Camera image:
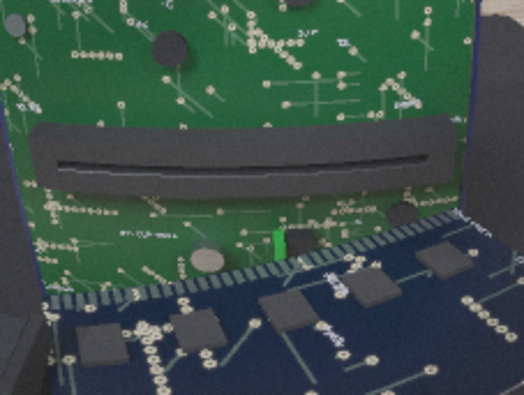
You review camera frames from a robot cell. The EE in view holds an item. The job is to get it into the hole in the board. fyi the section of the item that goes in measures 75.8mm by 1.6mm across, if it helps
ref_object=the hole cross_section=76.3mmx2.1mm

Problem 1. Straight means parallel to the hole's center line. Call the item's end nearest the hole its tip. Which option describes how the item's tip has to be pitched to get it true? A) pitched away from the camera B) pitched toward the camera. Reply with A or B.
B

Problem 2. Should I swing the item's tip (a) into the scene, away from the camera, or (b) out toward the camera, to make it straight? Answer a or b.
b

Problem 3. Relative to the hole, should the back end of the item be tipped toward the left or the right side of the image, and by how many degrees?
Toward the left side, 19 degrees

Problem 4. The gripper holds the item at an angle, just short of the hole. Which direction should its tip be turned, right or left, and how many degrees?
Right, 19 degrees

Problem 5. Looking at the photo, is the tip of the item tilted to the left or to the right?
To the left.

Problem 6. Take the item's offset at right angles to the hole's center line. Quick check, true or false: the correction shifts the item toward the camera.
True

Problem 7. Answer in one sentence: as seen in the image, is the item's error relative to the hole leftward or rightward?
Its error is rightward.

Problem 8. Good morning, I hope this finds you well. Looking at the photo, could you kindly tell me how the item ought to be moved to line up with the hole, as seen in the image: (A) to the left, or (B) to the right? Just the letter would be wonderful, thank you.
A
